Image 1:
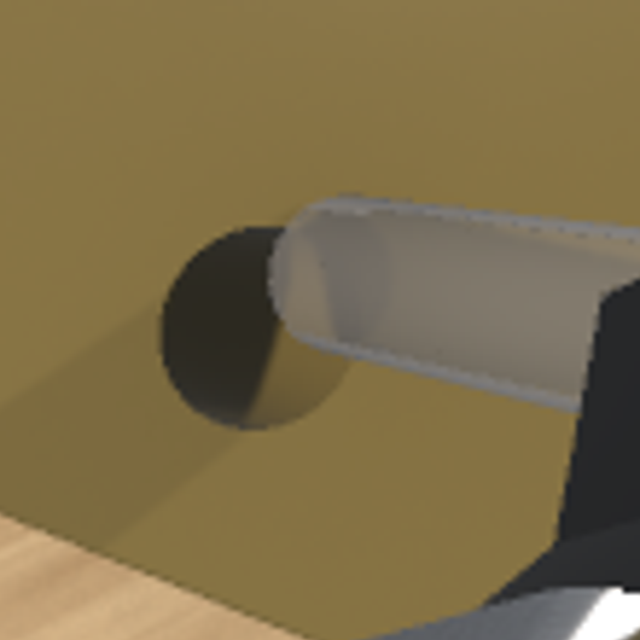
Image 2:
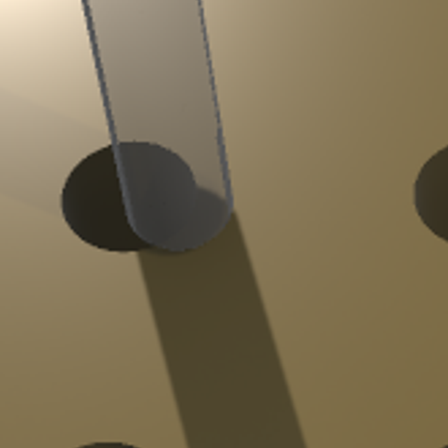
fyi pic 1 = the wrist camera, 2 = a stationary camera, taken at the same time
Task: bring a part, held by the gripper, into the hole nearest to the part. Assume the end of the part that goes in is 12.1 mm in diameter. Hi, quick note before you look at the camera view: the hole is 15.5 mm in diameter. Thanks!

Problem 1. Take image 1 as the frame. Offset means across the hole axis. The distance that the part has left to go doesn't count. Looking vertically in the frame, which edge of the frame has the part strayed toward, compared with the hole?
The top edge
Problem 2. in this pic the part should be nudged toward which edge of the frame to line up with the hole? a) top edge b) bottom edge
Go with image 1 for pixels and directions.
b
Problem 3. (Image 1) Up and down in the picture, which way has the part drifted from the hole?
Up
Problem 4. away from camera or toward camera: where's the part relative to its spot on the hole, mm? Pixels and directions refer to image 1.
away from camera, 4 mm
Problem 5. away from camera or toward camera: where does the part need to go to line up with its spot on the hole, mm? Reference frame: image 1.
toward camera, 4 mm
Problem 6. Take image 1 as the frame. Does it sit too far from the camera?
Yes.
